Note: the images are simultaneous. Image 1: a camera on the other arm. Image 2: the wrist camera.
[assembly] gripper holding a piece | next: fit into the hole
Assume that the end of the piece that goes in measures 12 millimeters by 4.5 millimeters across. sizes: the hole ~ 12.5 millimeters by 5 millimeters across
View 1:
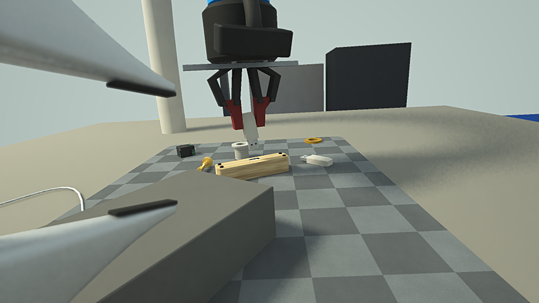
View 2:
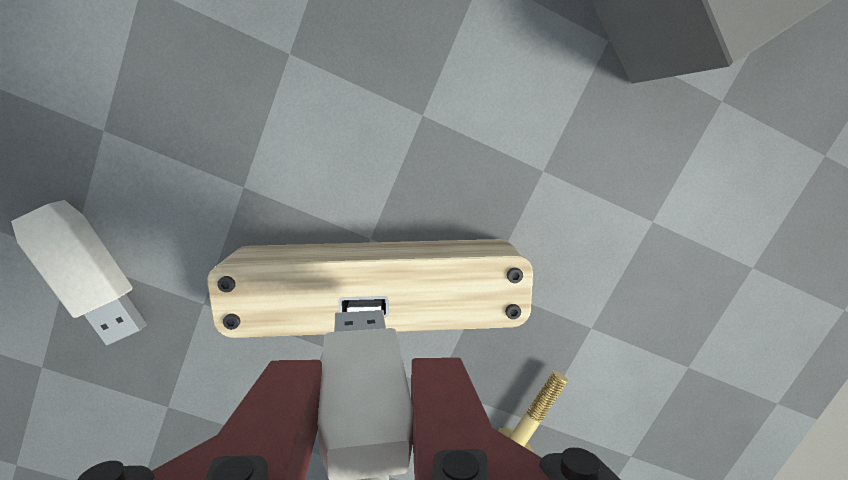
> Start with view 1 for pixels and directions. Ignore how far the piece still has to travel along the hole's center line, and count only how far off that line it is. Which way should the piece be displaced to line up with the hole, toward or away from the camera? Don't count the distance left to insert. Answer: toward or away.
away
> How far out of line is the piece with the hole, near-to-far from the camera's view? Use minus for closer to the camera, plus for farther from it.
-3.2 mm
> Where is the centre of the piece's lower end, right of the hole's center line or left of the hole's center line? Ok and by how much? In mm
right, 1.0 mm
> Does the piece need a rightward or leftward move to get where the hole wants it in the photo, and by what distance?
Leftward, 1.0 mm
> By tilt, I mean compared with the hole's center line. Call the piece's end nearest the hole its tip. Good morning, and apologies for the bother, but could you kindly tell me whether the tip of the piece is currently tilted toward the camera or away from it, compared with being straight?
Toward
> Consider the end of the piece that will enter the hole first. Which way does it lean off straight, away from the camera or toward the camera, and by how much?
Toward the camera, 3°
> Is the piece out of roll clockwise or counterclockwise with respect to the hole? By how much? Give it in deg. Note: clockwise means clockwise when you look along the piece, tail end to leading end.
clockwise, 2°
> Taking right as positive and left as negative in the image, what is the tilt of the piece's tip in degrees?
8°
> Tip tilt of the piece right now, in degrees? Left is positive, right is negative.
-8°
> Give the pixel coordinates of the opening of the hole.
(254, 159)
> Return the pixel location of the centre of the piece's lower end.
(254, 148)
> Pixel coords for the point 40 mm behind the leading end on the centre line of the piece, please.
(247, 116)
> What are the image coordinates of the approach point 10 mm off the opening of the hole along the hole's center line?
(253, 151)
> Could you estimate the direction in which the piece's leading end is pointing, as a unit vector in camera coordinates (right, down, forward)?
[0.20, 0.95, 0.23]
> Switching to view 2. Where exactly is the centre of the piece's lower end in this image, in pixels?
(359, 318)
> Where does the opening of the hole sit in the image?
(363, 307)
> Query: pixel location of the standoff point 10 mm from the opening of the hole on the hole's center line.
(361, 323)
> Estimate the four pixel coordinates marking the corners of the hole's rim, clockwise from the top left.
(341, 300), (385, 298), (386, 314), (342, 316)
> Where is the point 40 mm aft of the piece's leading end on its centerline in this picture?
(367, 441)
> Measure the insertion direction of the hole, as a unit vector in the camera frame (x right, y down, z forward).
[-0.06, -0.26, 0.96]
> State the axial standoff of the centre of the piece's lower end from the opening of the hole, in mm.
14.4 mm
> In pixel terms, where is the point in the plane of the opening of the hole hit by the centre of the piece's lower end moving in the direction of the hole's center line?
(363, 296)
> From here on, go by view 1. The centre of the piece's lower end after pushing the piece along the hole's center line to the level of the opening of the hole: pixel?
(255, 159)
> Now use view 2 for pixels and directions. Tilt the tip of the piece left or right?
Right
